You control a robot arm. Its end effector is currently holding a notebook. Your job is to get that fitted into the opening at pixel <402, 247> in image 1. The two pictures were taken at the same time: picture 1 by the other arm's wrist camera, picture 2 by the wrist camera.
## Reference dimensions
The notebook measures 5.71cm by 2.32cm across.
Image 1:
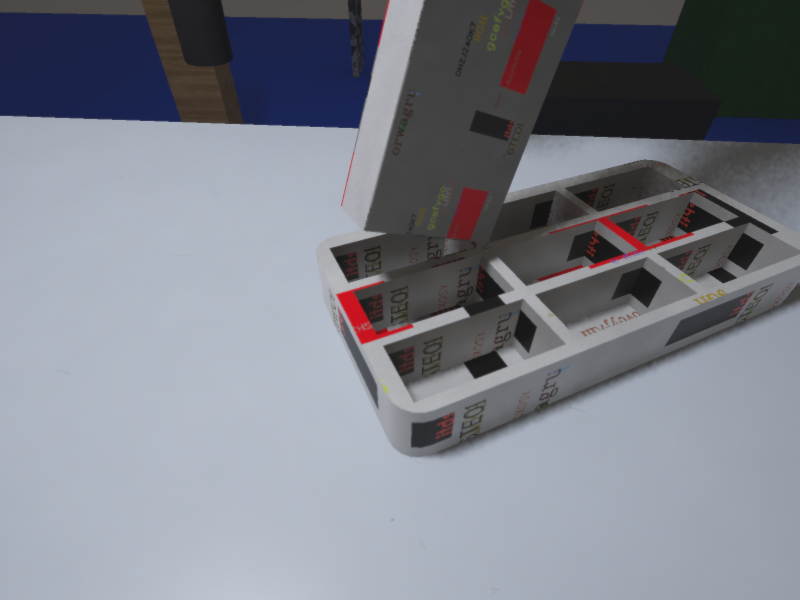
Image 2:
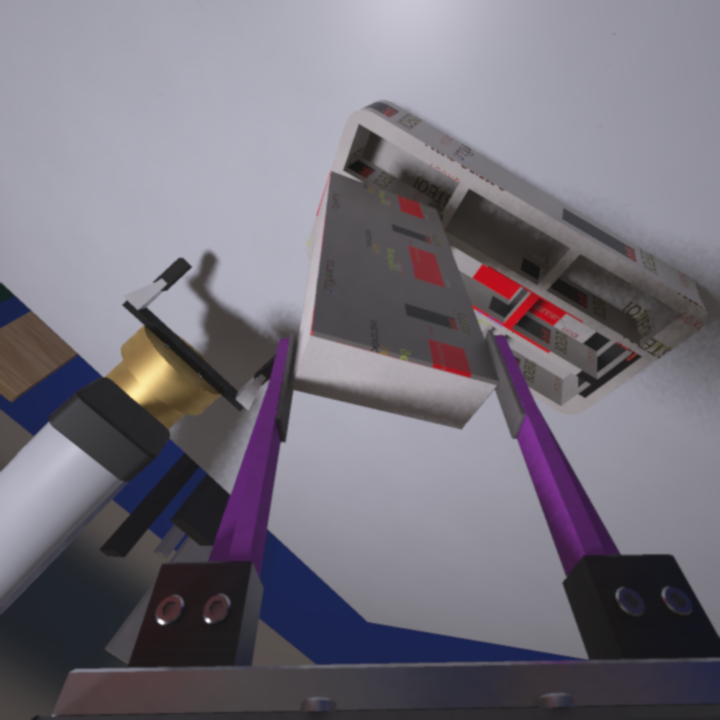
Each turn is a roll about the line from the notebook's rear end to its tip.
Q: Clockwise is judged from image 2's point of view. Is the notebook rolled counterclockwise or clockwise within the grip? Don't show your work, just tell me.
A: clockwise

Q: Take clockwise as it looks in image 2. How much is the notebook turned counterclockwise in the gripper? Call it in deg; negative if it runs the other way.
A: -21
